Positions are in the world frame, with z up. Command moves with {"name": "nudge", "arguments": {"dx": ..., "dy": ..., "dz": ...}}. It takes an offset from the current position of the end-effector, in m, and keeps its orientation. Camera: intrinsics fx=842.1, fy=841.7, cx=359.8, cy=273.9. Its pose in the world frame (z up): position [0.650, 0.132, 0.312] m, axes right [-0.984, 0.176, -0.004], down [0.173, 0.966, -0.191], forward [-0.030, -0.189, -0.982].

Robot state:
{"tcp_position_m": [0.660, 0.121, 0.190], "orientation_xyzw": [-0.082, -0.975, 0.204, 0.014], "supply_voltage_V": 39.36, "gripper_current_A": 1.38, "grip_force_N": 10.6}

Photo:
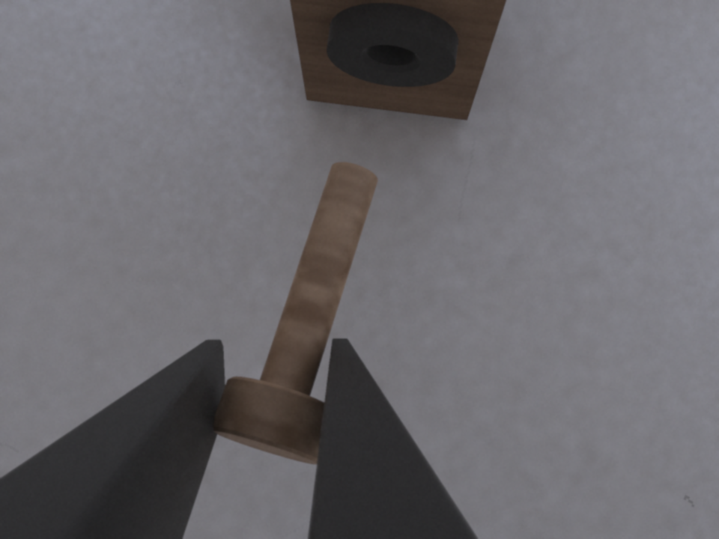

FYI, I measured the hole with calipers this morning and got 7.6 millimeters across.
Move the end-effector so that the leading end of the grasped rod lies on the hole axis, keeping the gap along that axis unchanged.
{"name": "nudge", "arguments": {"dx": -0.003, "dy": 0.001, "dz": 0.001}}
